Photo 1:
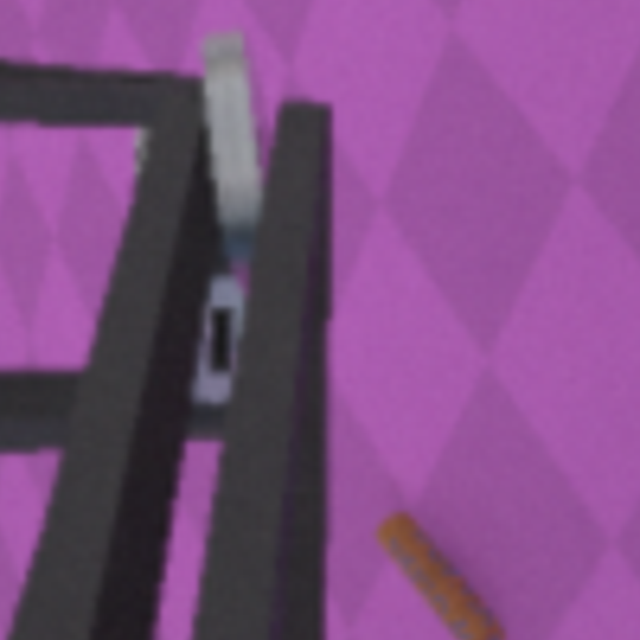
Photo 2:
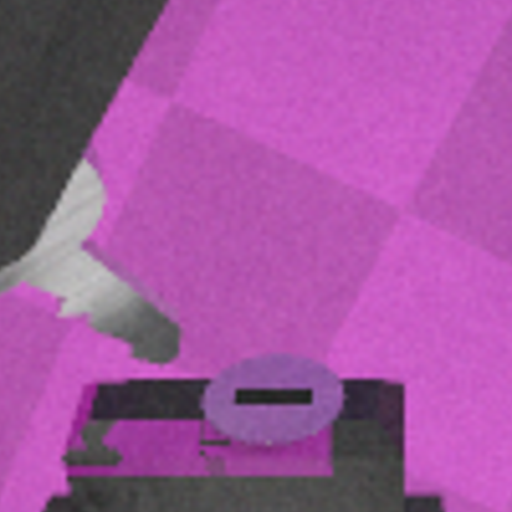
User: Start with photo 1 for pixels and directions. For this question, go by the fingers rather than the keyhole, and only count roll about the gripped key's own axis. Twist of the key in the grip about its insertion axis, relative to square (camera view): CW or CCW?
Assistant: CCW
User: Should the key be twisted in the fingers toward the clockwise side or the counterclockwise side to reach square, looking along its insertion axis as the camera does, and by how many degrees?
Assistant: the clockwise side, 10 degrees
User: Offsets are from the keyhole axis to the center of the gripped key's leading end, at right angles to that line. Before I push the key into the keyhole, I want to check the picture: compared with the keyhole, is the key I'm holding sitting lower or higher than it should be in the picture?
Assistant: higher
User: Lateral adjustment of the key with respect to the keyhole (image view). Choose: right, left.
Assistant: Left
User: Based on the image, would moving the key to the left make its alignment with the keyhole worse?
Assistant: No
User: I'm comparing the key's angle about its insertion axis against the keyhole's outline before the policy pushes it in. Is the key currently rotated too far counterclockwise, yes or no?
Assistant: Yes.
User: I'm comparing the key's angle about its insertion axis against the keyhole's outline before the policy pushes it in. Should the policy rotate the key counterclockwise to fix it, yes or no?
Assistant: No.
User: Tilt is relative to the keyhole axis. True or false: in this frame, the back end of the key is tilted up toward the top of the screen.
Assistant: True
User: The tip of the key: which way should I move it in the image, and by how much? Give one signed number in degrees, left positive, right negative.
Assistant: 16°
